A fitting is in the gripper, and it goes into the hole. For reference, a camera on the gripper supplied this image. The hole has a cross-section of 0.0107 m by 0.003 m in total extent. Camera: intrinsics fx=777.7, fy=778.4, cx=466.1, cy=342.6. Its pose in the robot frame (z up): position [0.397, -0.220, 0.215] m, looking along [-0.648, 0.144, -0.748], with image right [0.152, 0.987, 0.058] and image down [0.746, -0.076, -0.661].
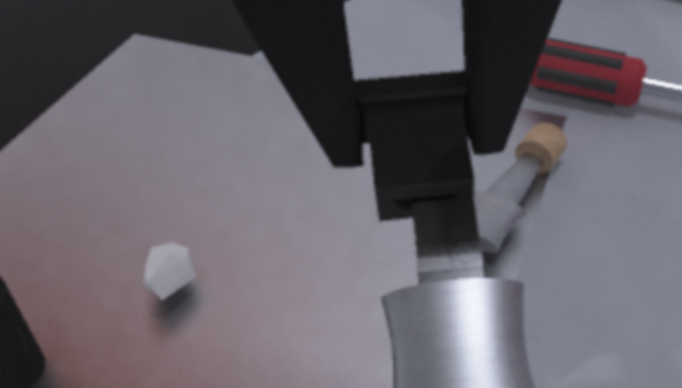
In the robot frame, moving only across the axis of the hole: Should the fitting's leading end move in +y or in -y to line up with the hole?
-y

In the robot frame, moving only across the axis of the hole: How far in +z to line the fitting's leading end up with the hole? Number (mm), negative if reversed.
1

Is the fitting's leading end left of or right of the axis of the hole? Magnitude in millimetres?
right, 3 mm

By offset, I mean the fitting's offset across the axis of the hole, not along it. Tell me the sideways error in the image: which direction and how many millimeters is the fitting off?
Right, 3 mm

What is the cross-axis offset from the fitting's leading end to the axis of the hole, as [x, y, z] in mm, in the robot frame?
[0.1, -2.9, 0.6]

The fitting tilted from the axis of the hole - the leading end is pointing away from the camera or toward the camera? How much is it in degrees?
away, 2.0°

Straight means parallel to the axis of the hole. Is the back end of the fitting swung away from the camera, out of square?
No

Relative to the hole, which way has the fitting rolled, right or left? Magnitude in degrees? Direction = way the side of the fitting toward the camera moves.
left, 1.6°

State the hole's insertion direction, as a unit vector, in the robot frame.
[-0.97, 0.00, 0.23]
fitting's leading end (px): (443, 205)
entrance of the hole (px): (425, 202)
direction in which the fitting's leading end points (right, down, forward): [-0.10, -0.86, 0.49]

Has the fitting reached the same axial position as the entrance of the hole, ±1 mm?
yes
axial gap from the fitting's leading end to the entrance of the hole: 0 mm
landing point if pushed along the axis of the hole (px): (443, 203)
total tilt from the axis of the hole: 2.8°
